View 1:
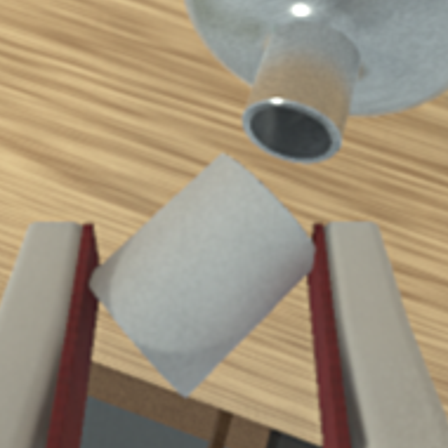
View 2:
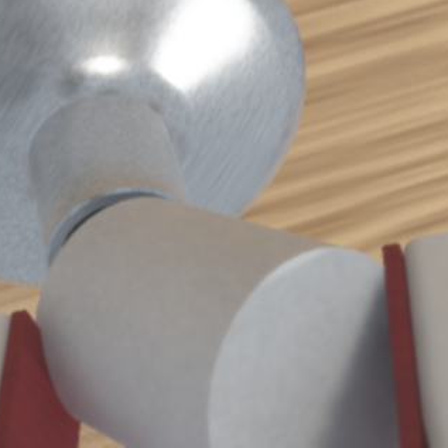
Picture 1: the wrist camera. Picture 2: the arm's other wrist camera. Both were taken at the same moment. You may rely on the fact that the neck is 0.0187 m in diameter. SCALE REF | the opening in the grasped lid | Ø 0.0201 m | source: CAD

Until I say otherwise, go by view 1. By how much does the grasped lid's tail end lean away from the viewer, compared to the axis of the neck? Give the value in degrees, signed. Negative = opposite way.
19

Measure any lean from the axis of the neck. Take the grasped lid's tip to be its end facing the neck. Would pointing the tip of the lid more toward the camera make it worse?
Yes

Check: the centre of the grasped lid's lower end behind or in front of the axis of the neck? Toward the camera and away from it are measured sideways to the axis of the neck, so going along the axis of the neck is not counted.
Behind

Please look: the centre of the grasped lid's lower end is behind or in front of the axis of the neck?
Behind

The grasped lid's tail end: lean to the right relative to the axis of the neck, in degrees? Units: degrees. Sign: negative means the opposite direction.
-29

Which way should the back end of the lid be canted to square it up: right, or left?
It should be canted right.
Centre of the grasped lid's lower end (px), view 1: (269, 206)
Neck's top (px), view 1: (290, 134)
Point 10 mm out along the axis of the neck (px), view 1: (276, 180)
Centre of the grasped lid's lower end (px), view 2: (135, 312)
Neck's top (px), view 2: (124, 253)
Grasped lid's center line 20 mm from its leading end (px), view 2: (248, 357)
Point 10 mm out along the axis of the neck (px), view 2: (138, 312)
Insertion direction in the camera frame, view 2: [-0.25, -0.45, 0.86]
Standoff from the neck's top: 13.4 mm
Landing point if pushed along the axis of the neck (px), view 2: (116, 232)
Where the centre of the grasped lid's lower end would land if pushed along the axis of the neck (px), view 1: (287, 144)

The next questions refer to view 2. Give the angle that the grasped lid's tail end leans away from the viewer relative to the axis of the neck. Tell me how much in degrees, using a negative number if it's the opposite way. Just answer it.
-21
